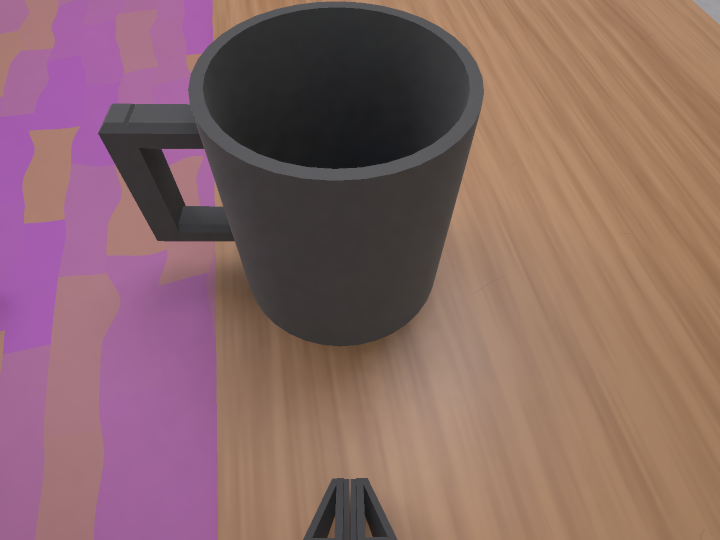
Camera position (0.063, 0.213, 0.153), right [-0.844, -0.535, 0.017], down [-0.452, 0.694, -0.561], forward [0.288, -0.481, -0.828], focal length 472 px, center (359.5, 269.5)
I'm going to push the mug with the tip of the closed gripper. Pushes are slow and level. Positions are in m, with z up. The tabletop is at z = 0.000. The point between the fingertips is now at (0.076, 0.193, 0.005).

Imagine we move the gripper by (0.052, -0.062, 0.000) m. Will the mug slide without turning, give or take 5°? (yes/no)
yes
